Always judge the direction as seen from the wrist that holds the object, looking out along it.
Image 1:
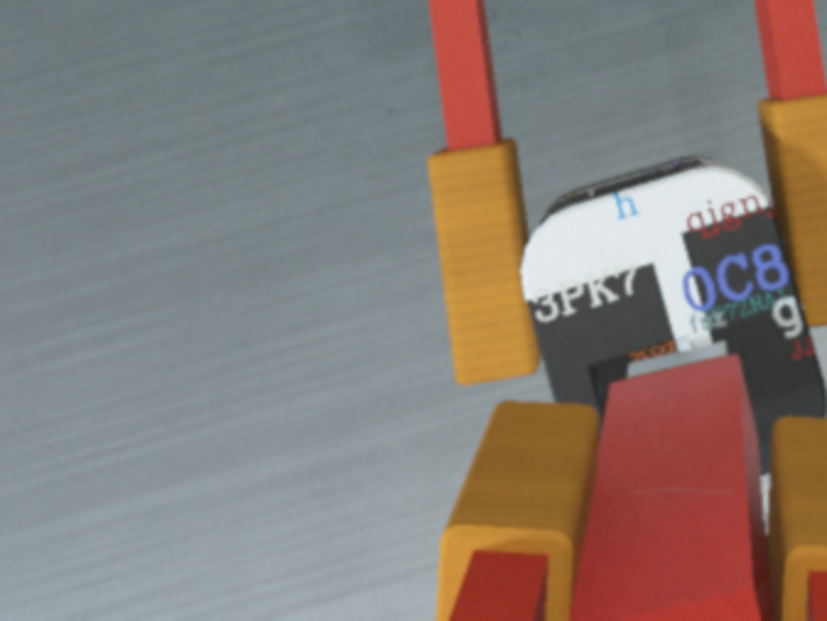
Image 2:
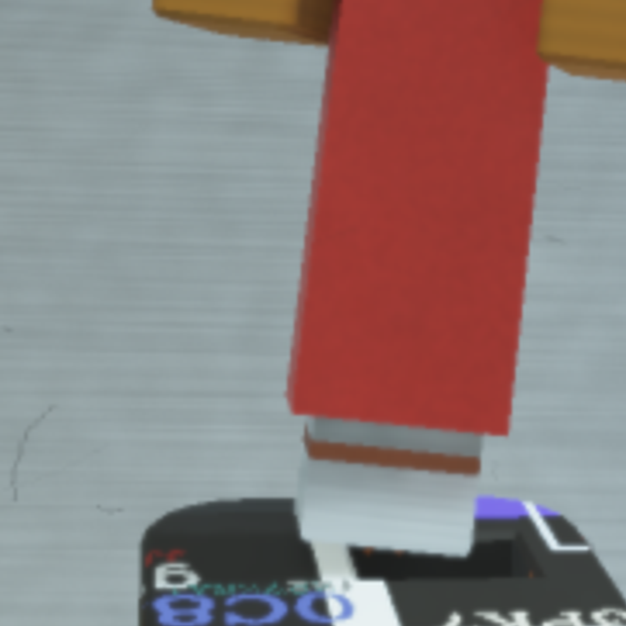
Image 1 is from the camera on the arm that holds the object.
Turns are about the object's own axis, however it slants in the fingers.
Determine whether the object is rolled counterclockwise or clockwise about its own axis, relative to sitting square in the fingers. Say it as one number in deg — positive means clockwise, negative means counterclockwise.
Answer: -16
